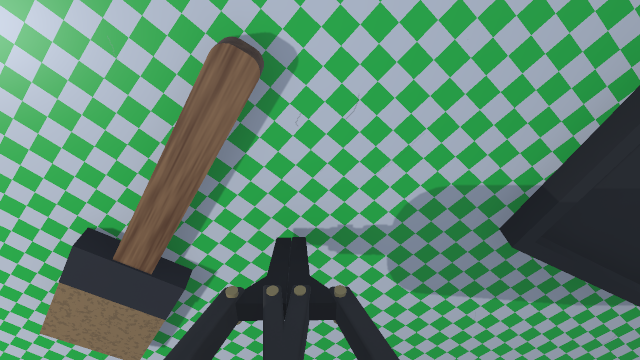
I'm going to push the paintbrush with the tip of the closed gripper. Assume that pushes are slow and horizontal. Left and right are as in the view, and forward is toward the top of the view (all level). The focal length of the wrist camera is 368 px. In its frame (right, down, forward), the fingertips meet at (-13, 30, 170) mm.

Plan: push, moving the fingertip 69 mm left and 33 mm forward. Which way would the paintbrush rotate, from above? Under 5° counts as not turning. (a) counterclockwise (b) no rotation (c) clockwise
a
